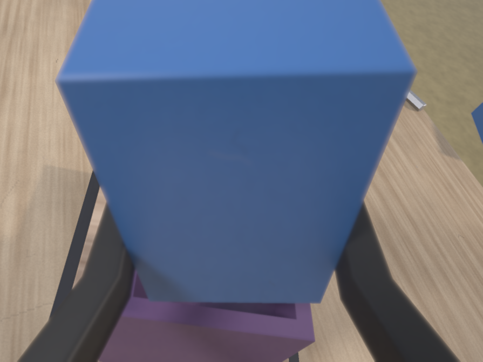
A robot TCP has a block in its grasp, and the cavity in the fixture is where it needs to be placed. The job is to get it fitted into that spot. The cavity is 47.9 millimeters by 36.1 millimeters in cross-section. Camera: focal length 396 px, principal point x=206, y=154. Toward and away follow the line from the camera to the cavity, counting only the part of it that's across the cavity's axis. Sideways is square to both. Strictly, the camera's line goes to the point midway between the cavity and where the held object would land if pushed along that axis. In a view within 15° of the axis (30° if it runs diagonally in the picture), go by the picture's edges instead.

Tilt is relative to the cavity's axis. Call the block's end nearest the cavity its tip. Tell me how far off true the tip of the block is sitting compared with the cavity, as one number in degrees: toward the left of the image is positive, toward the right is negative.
-15.9°

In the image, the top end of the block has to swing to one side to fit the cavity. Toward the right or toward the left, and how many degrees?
Toward the right, 15.9°

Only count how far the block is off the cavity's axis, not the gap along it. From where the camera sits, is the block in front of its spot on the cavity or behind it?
in front

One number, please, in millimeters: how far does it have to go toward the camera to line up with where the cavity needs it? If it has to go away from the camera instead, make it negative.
-6.4 mm

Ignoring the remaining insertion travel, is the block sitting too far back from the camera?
No.
